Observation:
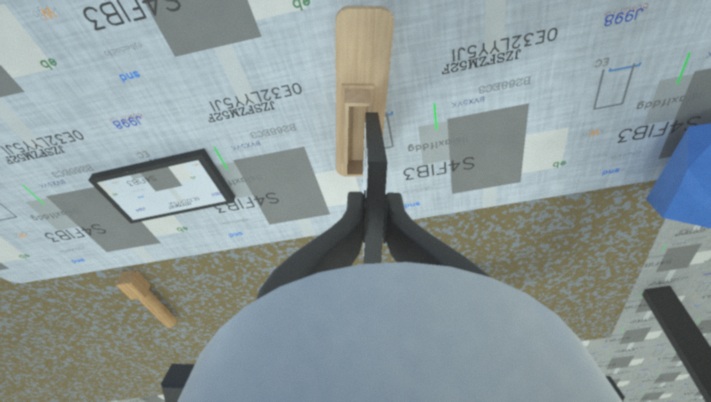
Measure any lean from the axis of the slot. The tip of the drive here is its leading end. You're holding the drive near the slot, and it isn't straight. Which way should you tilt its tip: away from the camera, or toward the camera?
toward
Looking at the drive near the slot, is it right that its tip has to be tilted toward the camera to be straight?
Yes
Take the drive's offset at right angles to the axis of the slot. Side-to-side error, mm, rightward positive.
7.6 mm
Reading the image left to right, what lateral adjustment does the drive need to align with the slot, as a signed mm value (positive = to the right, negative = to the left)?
-7.6 mm
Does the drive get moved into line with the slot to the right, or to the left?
left
